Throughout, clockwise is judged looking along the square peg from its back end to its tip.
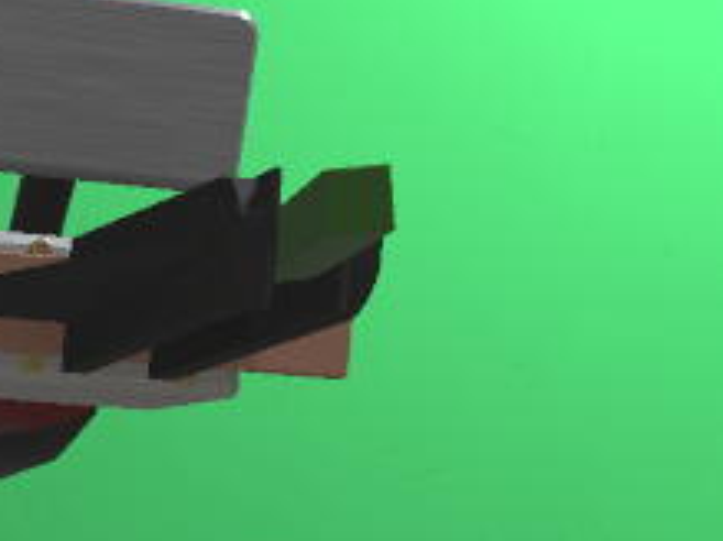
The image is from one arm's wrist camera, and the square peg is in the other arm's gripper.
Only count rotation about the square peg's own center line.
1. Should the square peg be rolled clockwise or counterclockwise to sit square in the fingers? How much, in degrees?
9 degrees counterclockwise
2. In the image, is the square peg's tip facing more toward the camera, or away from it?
Toward
